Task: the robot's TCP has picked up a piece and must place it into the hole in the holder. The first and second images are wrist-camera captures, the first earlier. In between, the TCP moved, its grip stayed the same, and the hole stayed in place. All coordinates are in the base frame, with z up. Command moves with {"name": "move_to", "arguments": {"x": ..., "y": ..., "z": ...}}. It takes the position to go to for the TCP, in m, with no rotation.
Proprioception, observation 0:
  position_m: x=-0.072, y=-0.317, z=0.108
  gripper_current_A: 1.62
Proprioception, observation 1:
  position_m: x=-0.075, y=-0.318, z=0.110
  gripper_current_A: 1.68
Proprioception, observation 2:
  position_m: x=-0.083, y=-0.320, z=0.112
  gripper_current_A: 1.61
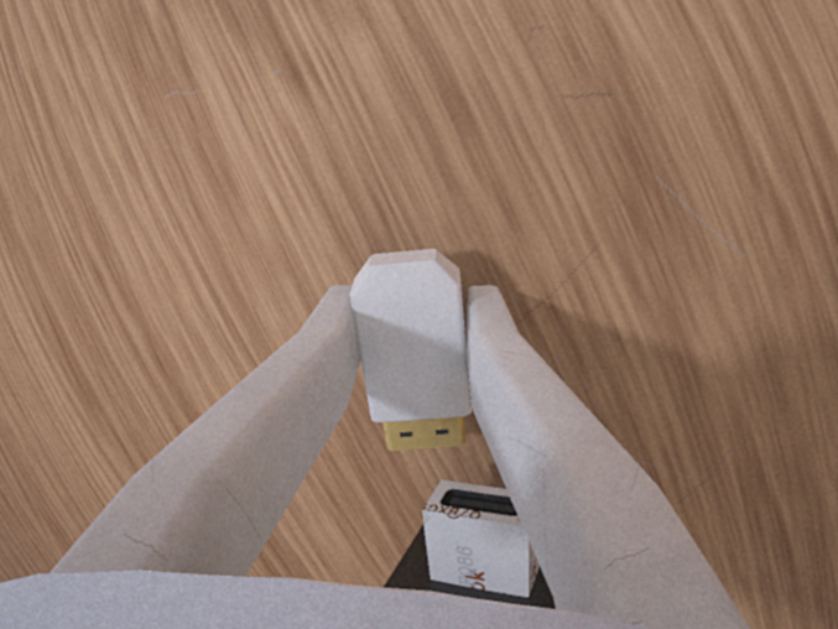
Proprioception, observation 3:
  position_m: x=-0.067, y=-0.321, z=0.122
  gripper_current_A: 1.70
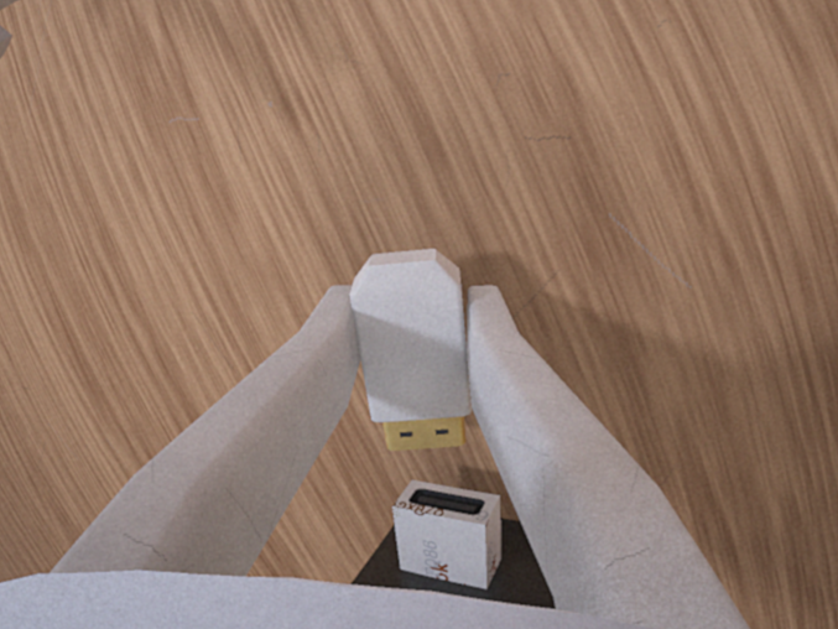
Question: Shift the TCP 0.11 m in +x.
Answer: {"name": "move_to", "arguments": {"x": 0.043, "y": -0.321, "z": 0.122}}
